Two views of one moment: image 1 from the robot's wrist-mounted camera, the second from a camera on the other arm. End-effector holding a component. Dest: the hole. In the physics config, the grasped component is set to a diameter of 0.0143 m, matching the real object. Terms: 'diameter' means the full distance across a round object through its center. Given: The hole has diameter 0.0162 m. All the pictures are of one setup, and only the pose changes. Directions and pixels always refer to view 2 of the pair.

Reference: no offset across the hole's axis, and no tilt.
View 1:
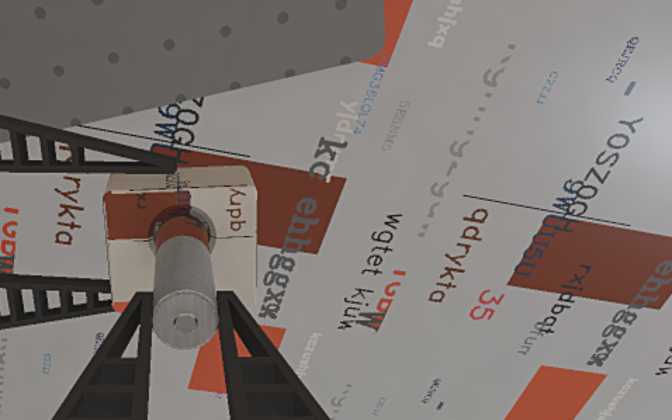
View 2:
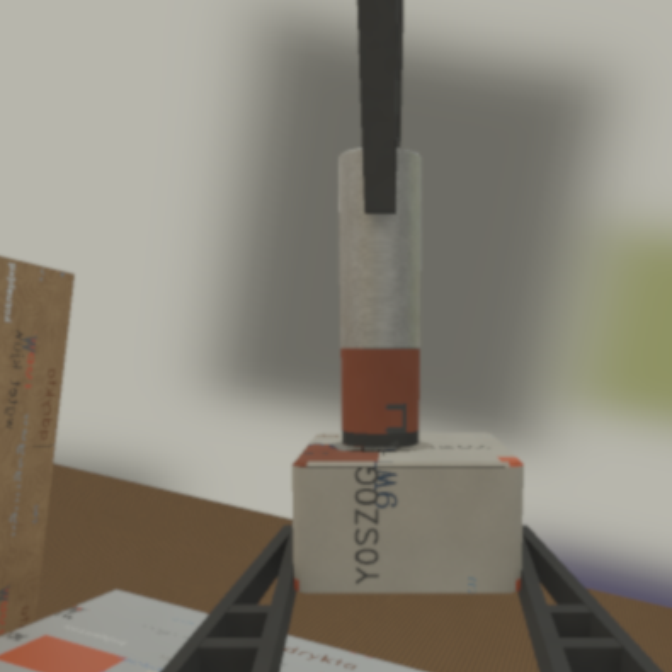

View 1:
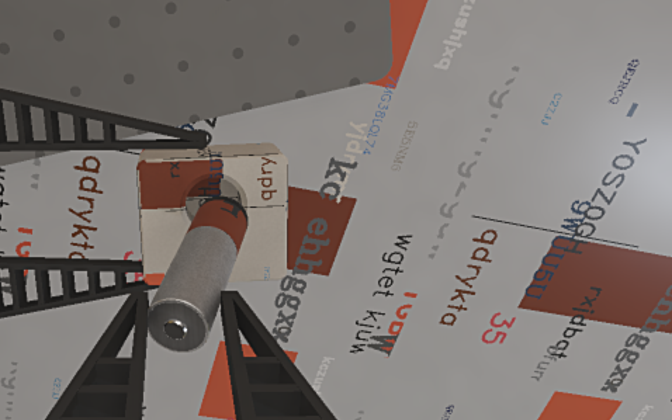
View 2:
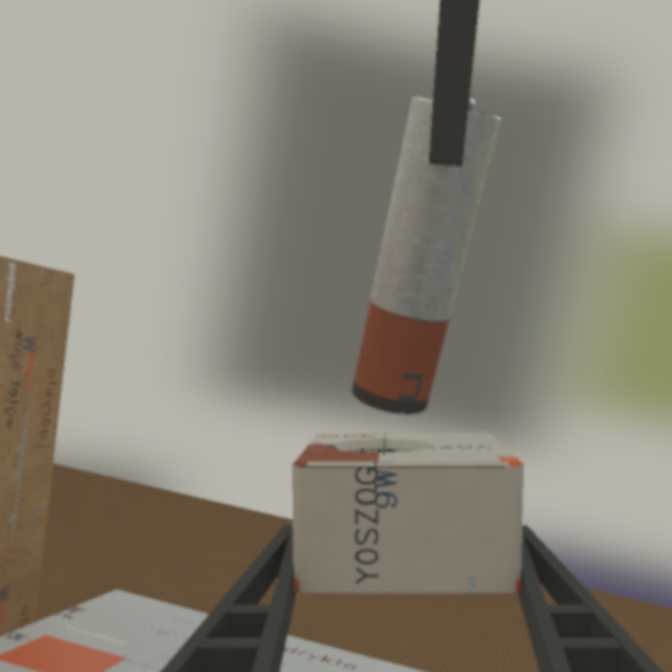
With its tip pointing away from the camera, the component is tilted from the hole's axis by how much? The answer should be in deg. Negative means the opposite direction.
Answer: 16.2

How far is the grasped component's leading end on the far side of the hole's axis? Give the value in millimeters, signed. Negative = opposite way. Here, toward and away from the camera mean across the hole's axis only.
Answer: 2

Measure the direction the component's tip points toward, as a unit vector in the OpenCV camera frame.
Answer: [-0.22, 0.87, 0.44]

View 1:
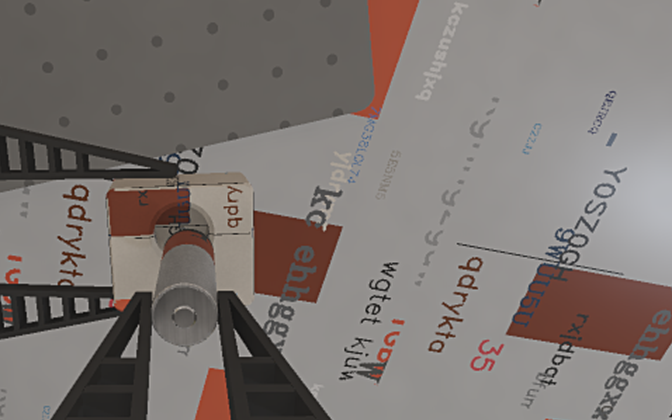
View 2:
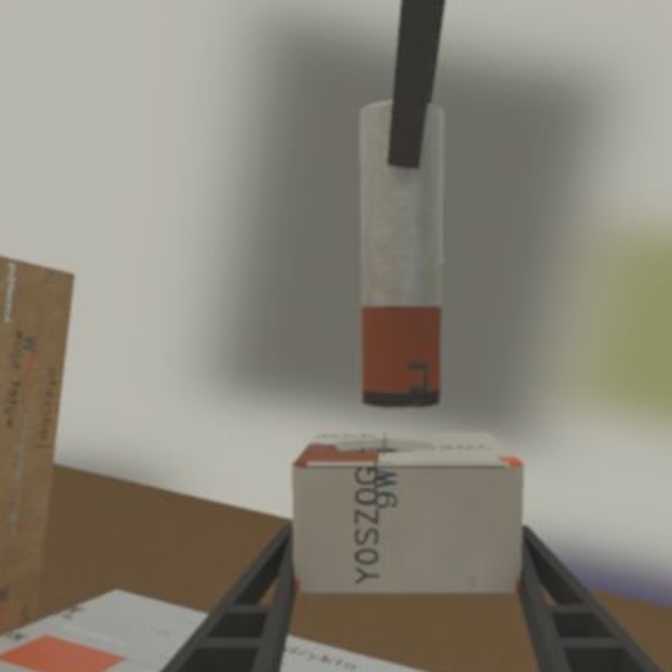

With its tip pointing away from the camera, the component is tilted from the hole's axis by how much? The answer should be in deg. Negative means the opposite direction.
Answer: 2.4

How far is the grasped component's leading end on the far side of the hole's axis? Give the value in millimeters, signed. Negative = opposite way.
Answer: 2

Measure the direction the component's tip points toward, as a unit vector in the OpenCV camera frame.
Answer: [0.00, 0.97, 0.23]
